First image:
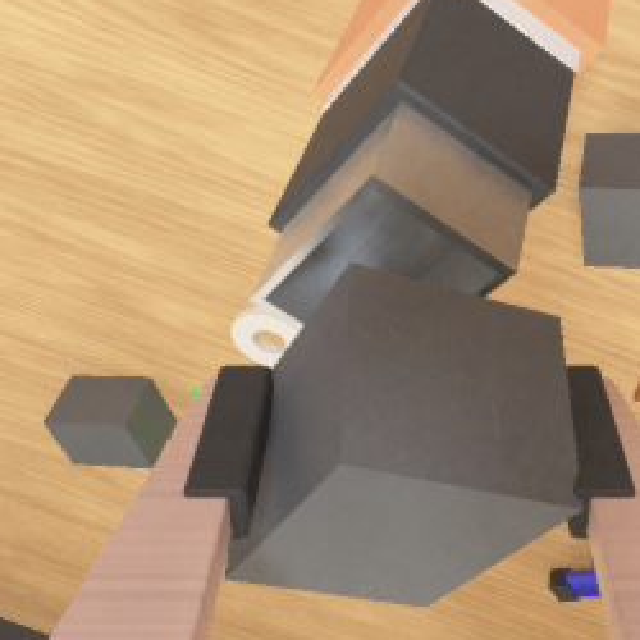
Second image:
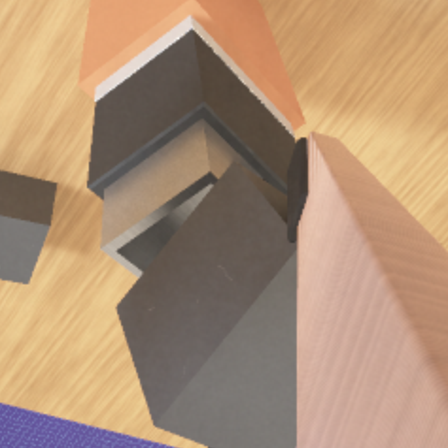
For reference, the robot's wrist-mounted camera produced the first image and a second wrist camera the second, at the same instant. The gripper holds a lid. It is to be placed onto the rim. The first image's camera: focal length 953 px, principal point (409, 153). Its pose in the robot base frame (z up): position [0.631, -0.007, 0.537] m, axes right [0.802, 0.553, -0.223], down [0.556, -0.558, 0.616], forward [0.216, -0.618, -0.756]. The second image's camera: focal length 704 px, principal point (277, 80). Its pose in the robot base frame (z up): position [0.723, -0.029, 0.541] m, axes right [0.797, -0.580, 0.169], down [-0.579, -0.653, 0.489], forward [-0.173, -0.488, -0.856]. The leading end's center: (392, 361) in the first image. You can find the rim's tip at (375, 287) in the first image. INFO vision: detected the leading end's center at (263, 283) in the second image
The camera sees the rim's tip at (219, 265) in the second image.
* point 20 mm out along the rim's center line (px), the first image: (338, 392)
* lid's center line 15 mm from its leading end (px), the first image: (391, 458)
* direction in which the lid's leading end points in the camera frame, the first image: [0.00, -0.75, 0.66]
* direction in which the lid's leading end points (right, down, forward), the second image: [-0.39, -0.32, 0.86]
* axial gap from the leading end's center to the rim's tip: 8.4 mm
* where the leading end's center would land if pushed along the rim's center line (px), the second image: (257, 251)
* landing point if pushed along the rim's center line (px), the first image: (405, 319)
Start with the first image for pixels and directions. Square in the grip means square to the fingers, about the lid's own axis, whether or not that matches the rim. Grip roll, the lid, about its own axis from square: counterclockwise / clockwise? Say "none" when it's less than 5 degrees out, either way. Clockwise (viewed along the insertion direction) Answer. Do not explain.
clockwise
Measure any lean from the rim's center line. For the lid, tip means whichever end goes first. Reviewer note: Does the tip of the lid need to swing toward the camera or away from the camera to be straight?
The tip needs to swing 6.8° away from the camera.
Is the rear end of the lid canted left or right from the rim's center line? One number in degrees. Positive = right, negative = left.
14.6
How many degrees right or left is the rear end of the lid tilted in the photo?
14.6° right.
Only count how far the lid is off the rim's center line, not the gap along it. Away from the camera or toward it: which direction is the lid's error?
Away from the camera.
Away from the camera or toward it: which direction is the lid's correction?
Toward the camera.
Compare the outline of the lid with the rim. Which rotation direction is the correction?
Clockwise
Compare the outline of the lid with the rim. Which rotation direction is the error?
Counterclockwise
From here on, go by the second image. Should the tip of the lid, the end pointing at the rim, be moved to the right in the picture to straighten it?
Yes
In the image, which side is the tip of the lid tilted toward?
Left
